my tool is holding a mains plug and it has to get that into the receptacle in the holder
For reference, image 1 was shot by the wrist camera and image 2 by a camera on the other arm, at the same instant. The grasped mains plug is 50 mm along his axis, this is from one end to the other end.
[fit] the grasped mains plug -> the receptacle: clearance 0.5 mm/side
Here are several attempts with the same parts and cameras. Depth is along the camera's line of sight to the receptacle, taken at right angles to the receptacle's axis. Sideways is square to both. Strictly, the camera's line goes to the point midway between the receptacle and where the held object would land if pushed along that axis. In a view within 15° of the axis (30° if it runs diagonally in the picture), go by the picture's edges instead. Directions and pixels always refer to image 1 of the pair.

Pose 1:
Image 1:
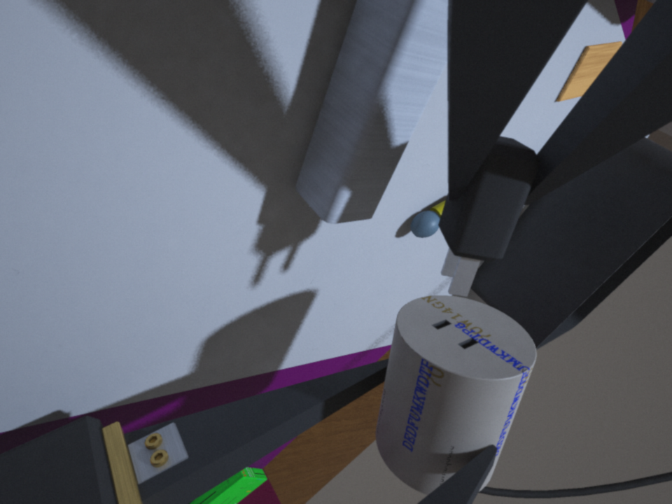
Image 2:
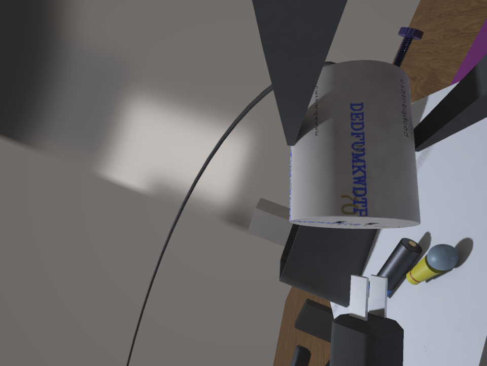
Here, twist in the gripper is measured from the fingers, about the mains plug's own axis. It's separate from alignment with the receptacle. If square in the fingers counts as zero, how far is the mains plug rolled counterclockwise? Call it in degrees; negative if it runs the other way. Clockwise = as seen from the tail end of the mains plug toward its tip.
0
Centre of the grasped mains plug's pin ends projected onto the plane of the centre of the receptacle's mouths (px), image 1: (441, 331)
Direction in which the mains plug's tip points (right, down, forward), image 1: [-0.17, 0.88, 0.44]

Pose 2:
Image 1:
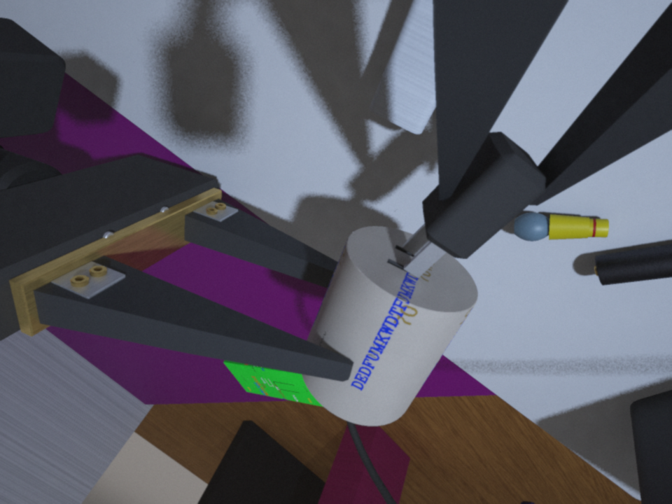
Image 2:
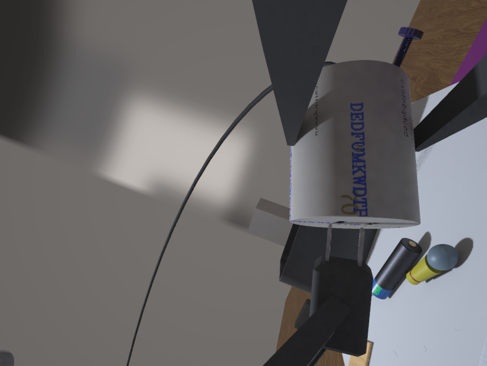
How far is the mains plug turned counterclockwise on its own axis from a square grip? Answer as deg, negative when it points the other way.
-4
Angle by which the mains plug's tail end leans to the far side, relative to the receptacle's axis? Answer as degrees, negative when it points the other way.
0
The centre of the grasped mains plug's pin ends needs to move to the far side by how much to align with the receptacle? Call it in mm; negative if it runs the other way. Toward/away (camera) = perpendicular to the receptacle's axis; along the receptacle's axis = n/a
3.1
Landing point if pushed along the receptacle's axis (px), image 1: (407, 265)
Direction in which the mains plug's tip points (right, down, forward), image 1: [-0.56, 0.64, 0.53]

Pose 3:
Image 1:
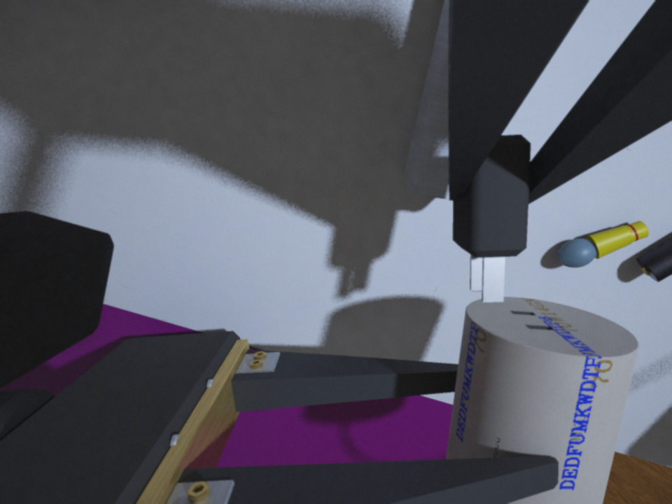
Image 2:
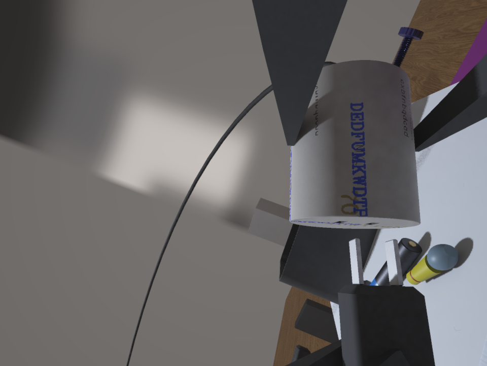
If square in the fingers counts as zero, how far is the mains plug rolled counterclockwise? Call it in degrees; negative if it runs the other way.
0
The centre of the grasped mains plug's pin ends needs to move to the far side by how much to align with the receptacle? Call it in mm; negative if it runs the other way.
6.8
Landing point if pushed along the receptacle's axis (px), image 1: (482, 317)
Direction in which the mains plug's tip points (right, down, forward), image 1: [0.05, 0.98, 0.19]

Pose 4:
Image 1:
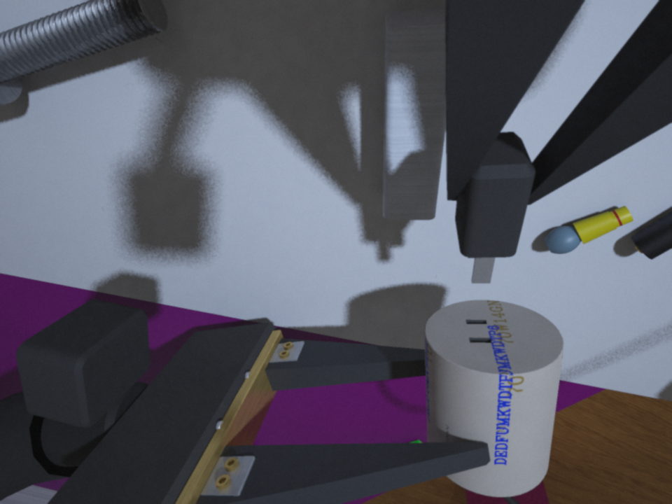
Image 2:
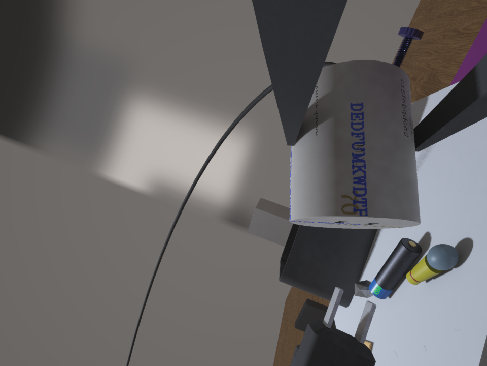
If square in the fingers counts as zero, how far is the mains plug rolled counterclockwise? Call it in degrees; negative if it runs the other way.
-3
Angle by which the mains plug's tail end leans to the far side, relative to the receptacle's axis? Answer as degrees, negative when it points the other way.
-20
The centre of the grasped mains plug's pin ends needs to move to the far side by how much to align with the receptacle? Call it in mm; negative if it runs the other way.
1.5
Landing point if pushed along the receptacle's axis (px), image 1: (476, 332)
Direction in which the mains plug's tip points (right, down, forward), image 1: [0.12, 0.72, 0.68]
